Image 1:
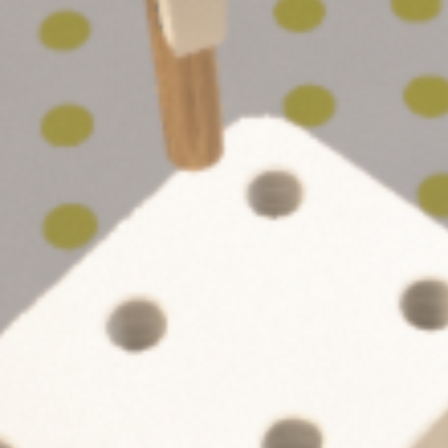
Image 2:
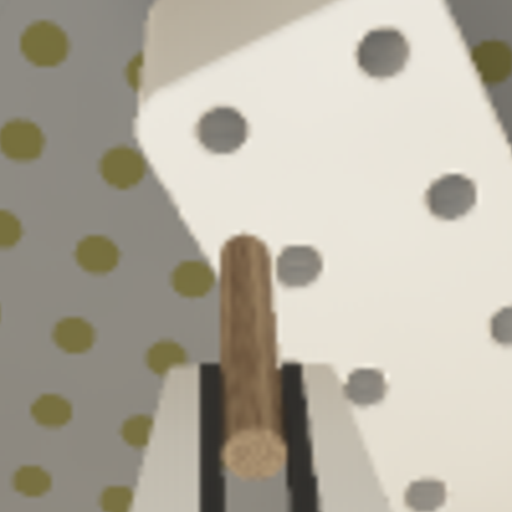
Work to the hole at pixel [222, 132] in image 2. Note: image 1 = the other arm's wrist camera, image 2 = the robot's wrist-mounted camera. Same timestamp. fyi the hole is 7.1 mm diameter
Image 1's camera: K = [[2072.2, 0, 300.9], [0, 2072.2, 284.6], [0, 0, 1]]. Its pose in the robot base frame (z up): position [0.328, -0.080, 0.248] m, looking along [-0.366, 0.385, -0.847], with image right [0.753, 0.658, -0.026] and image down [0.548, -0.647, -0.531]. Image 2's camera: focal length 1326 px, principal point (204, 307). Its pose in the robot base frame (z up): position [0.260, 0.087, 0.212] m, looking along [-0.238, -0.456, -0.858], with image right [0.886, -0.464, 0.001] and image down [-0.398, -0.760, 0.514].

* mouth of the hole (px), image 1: (274, 191)
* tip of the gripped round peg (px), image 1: (195, 148)
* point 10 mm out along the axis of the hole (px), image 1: (271, 142)
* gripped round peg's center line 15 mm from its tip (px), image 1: (185, 64)
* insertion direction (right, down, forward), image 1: [0.03, 0.53, 0.85]
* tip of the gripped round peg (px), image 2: (244, 256)
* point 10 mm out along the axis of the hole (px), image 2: (223, 163)
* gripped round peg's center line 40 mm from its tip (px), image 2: (254, 442)
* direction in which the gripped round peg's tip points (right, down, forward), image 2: [0.00, -0.51, 0.86]
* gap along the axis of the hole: 17.5 mm
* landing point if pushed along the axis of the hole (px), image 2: (241, 196)
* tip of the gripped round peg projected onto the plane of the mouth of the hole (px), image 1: (205, 234)

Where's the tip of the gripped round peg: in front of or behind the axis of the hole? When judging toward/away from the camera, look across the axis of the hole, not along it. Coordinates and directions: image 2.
behind

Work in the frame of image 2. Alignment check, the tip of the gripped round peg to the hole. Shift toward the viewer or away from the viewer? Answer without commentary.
toward

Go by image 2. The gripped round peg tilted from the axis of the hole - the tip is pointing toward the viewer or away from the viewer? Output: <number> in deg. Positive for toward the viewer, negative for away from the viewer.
0

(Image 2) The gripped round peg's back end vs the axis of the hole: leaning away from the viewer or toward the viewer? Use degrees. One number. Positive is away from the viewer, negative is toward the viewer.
0

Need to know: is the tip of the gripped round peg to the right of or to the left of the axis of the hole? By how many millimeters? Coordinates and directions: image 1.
left, 8.6 mm
